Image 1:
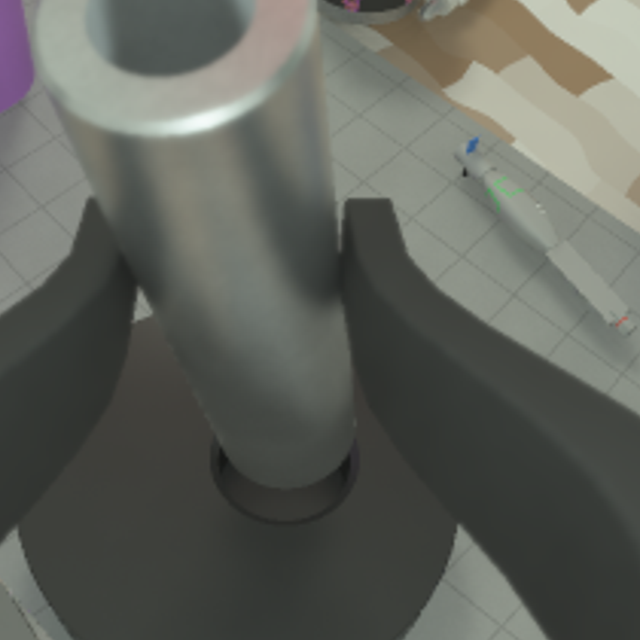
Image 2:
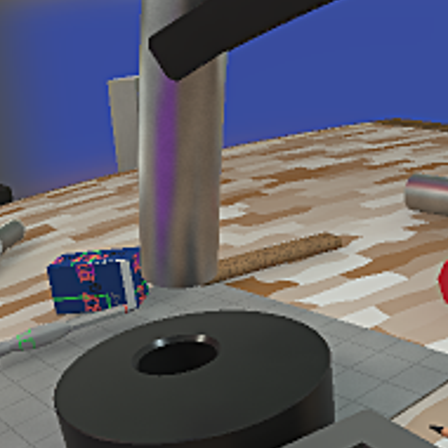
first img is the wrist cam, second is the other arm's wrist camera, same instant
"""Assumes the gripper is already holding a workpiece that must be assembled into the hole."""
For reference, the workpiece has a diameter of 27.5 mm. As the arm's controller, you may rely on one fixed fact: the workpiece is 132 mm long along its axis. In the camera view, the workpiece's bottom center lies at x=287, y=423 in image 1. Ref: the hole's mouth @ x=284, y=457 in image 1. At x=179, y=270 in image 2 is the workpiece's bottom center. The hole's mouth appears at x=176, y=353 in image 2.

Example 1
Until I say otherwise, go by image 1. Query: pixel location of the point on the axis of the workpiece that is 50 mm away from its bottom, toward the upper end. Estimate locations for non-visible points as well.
x=261, y=334
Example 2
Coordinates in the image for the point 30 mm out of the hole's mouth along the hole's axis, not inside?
x=290, y=401
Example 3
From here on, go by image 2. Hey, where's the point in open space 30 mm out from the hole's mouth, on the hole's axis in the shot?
x=163, y=277
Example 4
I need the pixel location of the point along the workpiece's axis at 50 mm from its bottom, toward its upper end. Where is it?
x=180, y=133
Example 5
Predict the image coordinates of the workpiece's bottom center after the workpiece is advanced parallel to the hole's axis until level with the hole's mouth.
x=192, y=353
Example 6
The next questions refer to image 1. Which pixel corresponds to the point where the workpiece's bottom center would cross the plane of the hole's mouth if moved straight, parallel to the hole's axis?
x=281, y=482
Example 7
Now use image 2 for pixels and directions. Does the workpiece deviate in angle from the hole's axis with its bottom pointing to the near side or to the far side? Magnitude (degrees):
Far side, 9°
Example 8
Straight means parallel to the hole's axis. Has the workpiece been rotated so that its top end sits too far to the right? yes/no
yes
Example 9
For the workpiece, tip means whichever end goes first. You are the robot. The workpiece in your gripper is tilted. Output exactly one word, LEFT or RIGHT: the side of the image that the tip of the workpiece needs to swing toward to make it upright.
RIGHT
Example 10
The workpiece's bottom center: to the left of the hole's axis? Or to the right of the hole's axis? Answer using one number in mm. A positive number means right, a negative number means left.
6
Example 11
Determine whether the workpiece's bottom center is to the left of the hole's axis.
No
